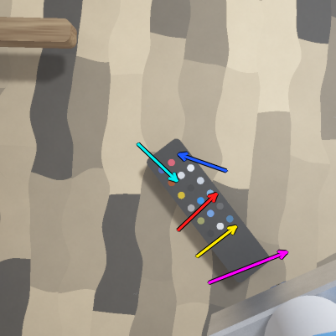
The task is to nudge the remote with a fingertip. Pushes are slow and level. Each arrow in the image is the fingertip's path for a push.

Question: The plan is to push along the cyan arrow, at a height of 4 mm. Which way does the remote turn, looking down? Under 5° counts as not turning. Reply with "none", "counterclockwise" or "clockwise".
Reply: none
